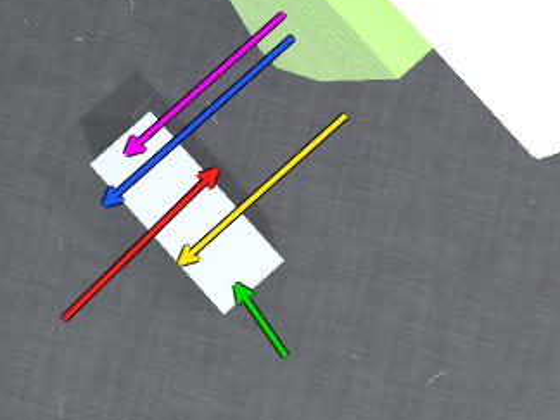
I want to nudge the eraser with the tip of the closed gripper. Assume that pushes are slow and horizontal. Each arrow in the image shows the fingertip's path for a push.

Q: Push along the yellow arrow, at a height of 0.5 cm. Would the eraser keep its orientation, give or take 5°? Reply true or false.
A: false
